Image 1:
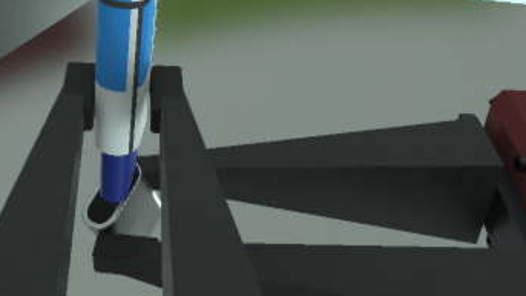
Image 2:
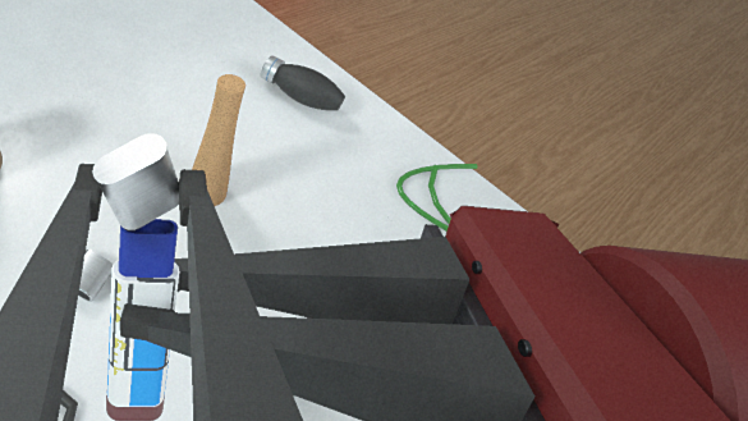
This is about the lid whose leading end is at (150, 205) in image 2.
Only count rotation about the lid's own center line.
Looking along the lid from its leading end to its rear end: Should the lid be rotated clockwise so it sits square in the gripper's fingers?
No

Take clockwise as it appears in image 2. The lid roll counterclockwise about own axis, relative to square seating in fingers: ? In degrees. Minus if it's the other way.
27

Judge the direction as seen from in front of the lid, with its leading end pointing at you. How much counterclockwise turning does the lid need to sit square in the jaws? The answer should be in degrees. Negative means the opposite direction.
27

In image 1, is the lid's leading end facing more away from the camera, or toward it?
Toward

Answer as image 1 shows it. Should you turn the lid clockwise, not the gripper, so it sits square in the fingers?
No
